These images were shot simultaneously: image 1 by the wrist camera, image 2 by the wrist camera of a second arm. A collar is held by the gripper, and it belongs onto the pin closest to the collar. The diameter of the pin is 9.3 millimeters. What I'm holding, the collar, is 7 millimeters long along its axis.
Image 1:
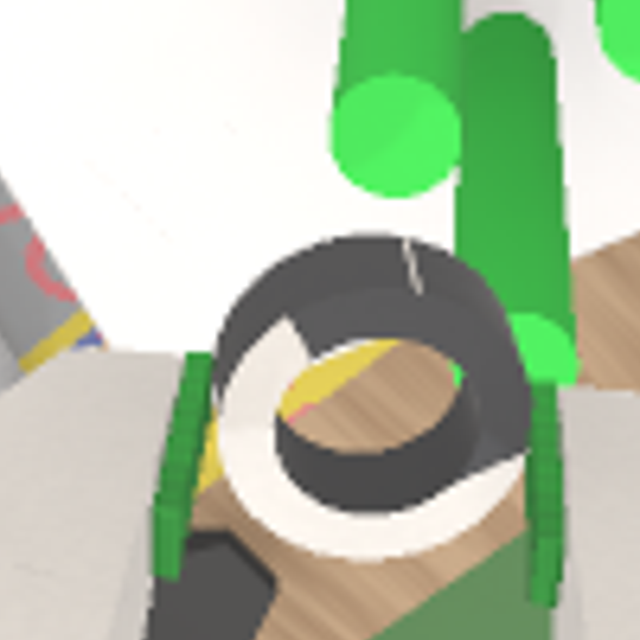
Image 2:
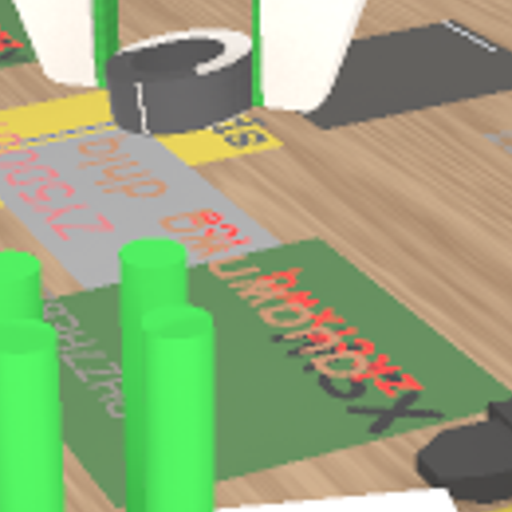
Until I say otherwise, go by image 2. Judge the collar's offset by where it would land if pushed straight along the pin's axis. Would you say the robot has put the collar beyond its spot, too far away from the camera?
Yes

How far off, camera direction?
1 mm too far from the camera.

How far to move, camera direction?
1 mm toward the camera.

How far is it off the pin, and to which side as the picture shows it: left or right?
1 mm to the right

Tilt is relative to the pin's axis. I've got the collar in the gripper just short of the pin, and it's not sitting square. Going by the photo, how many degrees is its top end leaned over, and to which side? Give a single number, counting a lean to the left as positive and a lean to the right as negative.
8°

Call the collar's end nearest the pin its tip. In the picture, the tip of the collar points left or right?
right

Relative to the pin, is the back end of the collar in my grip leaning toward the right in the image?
No
